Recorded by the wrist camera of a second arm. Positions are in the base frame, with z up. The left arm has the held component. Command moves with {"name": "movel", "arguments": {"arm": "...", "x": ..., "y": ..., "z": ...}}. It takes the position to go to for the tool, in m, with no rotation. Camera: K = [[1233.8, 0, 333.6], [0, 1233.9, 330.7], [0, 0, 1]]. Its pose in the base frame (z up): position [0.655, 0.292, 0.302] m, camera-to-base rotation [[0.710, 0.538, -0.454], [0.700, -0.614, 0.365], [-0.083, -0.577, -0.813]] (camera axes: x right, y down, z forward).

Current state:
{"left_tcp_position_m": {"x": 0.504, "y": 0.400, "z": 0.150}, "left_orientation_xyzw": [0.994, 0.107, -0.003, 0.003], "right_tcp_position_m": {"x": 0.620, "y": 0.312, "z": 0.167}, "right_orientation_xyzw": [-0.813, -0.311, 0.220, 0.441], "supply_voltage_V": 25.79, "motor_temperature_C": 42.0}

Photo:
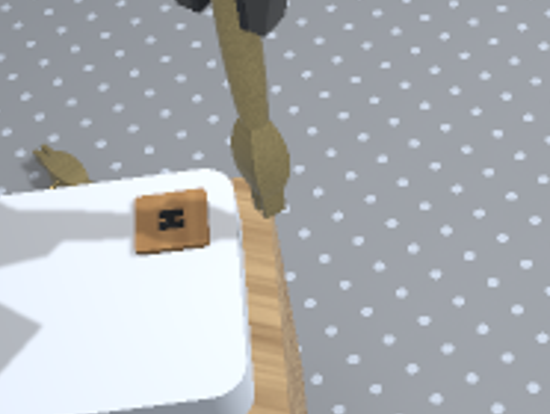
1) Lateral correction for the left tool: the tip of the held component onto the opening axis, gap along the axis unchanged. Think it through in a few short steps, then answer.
Now at {"x": 0.504, "y": 0.400, "z": 0.150}
Move by {"x": -0.017, "y": -0.015, "z": 0.000}
x: 0.504 - 0.017 = 0.487
y: 0.400 - 0.015 = 0.385
z: 0.150 + 0.000 = 0.150
Answer: {"name": "movel", "arguments": {"arm": "left", "x": 0.487, "y": 0.385, "z": 0.150}}
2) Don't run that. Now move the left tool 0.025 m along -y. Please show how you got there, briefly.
Now at {"x": 0.504, "y": 0.400, "z": 0.150}
Move by {"x": 0.000, "y": -0.025, "z": 0.000}
x: 0.504 + 0.000 = 0.504
y: 0.400 - 0.025 = 0.375
z: 0.150 + 0.000 = 0.150
Answer: {"name": "movel", "arguments": {"arm": "left", "x": 0.504, "y": 0.375, "z": 0.150}}
